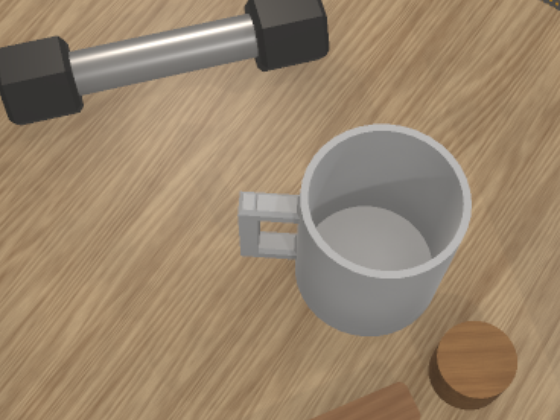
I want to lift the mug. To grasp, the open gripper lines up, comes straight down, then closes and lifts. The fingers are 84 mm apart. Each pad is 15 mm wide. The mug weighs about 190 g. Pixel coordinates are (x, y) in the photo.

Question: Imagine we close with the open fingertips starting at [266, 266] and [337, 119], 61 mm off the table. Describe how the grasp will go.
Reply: It's held firmly, and lifts cleanly.
